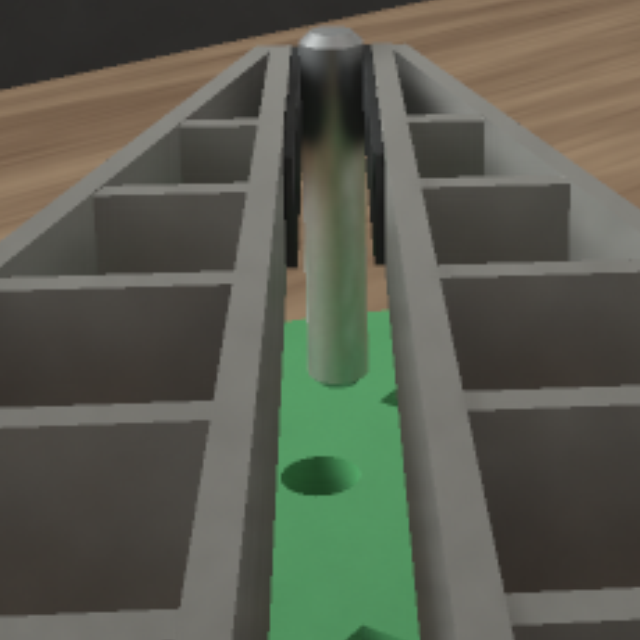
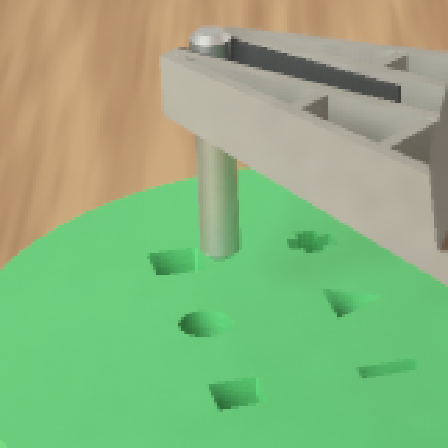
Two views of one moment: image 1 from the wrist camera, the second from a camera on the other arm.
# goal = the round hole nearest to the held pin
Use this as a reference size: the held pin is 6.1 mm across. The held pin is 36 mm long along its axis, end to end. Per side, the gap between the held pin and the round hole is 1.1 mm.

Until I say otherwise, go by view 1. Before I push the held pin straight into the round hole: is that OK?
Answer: Not yet. Shift the held pin 2.1 mm to the left and 2.2 mm further from the camera. Then guide it straight in.

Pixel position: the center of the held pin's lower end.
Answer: [338, 379]

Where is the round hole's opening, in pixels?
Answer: [320, 475]

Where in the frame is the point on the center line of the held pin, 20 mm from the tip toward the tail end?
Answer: [334, 191]

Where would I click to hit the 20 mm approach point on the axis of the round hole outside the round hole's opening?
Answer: [315, 297]

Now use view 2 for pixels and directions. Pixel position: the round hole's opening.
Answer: [205, 323]

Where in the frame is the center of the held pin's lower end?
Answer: [221, 253]

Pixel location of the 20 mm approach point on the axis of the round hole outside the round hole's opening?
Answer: [198, 207]

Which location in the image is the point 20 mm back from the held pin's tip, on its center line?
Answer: [214, 133]

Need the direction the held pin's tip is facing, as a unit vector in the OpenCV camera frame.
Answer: [0.03, 0.90, 0.44]

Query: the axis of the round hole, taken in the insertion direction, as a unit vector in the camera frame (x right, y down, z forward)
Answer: [0.03, 0.90, 0.44]

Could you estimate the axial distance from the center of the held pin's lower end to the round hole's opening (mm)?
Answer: 11.9 mm

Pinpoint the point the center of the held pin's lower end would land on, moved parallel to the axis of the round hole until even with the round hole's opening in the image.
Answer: [224, 322]

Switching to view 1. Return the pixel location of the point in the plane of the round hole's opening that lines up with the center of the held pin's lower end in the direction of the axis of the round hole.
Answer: [340, 485]

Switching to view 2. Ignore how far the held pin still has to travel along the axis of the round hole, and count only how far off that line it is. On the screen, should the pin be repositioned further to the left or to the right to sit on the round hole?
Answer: It should be repositioned further to the left.

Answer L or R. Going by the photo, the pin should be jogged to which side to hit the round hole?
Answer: L
